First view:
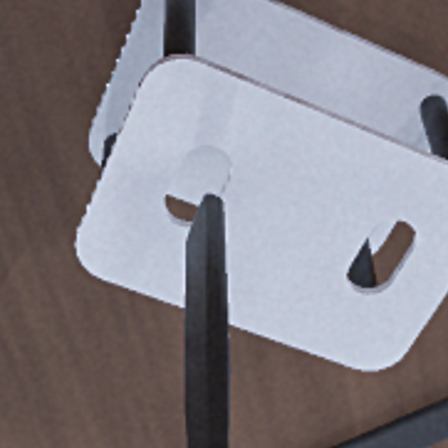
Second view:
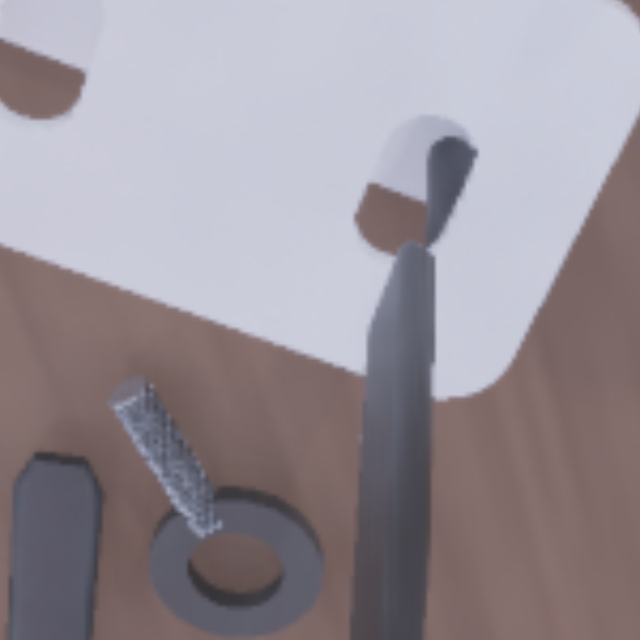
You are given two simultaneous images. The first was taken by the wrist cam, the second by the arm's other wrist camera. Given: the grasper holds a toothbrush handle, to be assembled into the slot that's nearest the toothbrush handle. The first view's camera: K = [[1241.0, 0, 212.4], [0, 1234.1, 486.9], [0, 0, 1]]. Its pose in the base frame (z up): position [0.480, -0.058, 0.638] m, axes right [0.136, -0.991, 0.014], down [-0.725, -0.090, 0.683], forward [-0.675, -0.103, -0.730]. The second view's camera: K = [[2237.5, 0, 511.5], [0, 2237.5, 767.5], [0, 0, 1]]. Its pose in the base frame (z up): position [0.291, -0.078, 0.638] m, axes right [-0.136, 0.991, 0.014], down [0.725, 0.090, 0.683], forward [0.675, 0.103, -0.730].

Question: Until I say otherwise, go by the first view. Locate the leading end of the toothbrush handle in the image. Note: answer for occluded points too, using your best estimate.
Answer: [204, 210]
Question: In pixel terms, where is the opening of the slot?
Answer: [197, 187]
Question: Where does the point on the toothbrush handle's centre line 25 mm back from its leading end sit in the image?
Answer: [206, 307]
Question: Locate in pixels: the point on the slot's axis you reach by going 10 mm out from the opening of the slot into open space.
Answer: [198, 221]
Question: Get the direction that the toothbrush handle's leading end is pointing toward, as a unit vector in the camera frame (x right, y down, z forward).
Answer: [-0.01, -0.68, 0.73]
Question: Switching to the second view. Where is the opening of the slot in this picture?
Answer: [415, 193]
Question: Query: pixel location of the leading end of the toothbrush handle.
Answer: [402, 272]
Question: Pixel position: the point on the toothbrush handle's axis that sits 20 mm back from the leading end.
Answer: [397, 411]
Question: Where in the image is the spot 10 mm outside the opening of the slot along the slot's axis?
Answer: [412, 254]
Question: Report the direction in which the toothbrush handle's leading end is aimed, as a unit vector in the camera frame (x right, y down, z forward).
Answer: [-0.01, -0.68, 0.73]
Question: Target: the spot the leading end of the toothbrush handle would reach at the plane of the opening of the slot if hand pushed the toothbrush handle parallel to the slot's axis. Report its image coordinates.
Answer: [405, 212]
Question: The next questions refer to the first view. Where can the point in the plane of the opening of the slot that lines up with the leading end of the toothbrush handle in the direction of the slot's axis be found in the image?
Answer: [203, 177]
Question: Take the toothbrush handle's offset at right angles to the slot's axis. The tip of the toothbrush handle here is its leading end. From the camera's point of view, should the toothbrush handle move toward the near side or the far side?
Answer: Toward the far side.
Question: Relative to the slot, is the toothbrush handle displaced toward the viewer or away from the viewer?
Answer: Toward the viewer
